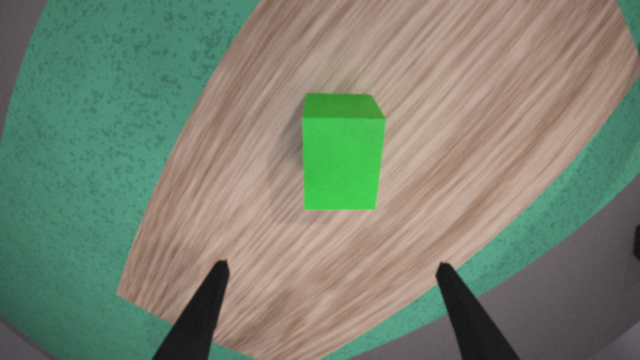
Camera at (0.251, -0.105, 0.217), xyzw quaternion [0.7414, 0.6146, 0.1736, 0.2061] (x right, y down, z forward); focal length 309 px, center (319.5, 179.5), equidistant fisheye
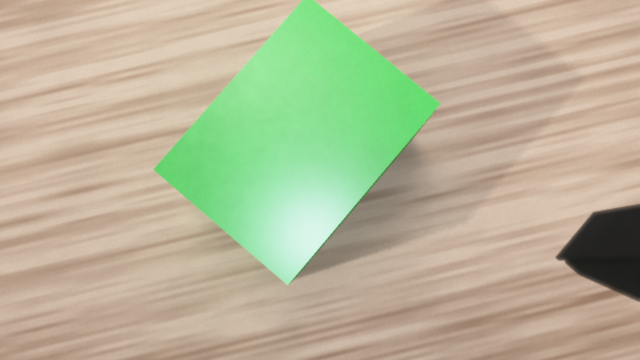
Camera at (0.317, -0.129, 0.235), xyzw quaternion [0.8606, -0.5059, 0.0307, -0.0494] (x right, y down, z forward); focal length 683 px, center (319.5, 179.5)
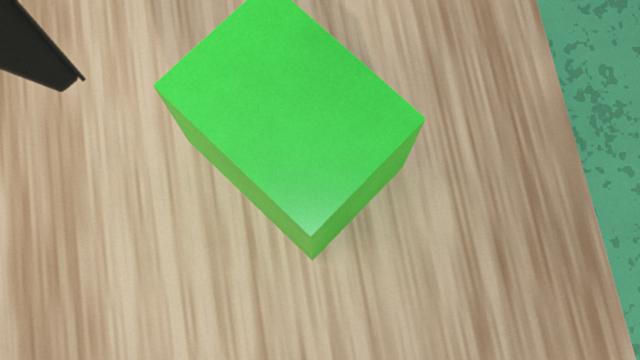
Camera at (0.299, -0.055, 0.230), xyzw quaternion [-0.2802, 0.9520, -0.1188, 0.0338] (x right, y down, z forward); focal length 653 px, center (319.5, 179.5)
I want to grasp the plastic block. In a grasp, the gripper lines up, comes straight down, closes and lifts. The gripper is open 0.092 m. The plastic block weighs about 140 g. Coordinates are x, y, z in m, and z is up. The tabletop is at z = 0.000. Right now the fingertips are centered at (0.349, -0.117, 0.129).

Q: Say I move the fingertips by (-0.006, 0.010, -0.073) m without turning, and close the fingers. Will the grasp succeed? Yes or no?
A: No
